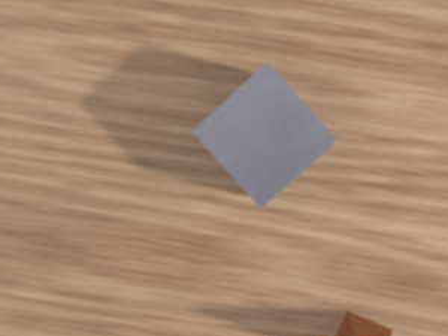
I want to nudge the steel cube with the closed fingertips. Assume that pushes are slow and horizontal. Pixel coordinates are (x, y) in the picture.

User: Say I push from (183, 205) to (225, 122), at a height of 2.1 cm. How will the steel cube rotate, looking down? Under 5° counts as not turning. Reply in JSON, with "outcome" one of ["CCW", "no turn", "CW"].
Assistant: {"outcome": "CW"}

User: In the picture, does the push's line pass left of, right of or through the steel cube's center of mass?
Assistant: Left of it

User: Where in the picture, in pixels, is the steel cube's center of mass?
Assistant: (268, 139)

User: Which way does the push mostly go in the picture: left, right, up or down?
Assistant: up
